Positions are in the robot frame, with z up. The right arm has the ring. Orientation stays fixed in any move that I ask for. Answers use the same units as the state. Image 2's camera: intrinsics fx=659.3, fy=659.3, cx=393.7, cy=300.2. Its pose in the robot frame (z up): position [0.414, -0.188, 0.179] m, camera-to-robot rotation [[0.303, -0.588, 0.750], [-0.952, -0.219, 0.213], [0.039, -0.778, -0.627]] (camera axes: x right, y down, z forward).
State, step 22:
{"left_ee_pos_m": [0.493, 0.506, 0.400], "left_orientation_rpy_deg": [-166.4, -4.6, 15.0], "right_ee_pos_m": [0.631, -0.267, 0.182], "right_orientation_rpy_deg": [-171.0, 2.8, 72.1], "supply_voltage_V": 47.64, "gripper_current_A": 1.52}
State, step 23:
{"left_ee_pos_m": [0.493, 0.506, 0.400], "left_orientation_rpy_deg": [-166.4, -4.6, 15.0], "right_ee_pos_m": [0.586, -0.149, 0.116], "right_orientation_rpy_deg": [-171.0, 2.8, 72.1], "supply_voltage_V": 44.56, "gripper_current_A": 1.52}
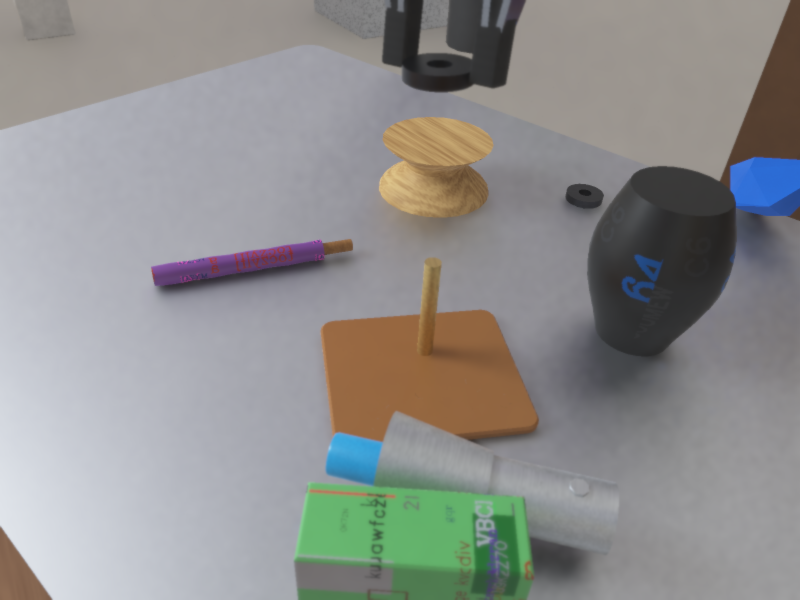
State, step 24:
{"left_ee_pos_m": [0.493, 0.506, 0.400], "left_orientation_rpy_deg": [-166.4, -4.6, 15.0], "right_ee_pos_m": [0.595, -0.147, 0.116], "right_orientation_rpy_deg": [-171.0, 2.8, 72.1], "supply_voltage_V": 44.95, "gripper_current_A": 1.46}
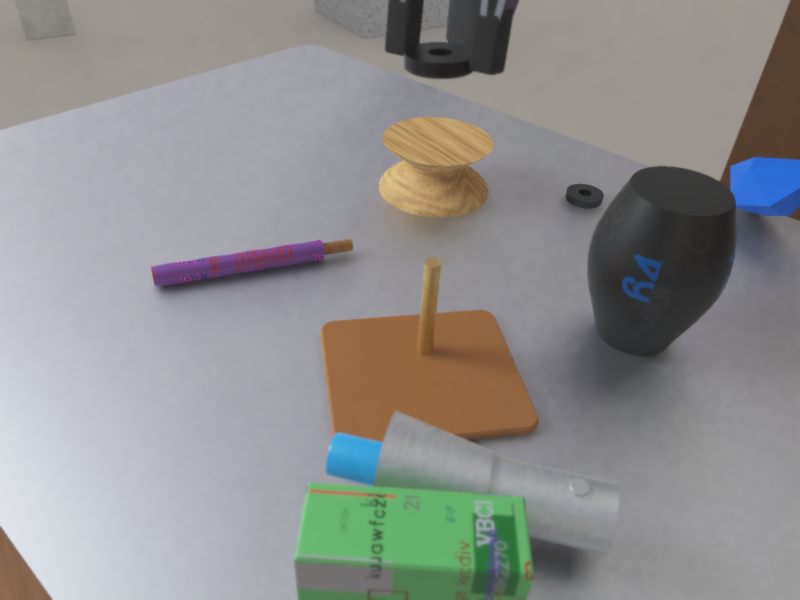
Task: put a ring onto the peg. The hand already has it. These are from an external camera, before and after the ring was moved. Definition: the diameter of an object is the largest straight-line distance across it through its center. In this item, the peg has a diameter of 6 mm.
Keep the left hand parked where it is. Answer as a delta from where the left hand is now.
[0.000, 0.000, 0.000]

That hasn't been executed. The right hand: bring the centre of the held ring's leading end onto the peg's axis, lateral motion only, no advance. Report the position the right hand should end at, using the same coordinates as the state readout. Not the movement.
[0.600, -0.149, 0.116]
